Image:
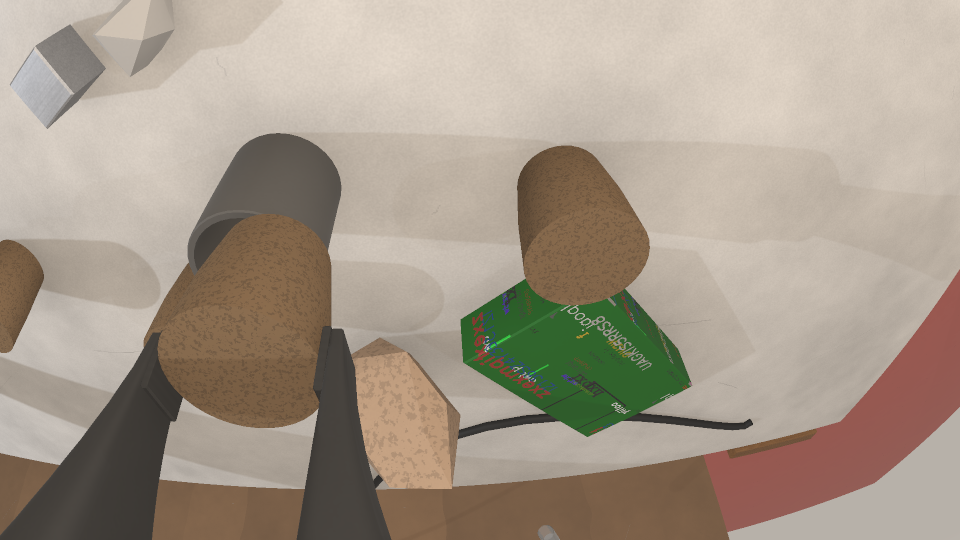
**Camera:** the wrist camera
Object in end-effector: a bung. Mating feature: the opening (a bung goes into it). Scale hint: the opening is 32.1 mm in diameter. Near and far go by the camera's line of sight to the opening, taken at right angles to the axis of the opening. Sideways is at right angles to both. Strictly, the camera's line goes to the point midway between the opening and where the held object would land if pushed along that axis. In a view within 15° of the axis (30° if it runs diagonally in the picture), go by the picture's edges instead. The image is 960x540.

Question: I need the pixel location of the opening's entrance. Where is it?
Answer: (252, 268)
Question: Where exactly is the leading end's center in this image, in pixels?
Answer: (275, 263)
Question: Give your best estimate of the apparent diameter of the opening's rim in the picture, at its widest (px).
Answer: 124
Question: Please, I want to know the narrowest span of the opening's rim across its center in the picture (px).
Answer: 87
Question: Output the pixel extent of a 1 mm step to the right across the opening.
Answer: 3.9
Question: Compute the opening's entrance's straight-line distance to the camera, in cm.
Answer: 13.1 cm
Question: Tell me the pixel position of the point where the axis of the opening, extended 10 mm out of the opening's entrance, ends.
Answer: (242, 297)
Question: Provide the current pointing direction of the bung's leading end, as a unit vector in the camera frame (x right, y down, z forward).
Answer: [-0.12, -0.59, 0.80]
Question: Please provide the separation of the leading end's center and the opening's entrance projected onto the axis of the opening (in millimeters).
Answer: 3.0
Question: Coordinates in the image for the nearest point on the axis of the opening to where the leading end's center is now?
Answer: (249, 277)
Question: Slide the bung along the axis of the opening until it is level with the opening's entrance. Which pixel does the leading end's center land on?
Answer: (278, 255)
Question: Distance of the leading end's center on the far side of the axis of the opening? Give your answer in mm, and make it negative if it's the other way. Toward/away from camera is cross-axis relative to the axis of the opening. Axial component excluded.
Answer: -7.5
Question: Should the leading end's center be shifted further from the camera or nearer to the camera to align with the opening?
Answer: Further
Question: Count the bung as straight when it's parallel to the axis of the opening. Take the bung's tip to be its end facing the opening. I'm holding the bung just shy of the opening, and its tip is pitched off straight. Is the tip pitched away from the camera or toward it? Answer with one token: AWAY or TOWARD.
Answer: AWAY
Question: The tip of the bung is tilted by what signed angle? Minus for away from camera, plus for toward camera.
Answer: -7°
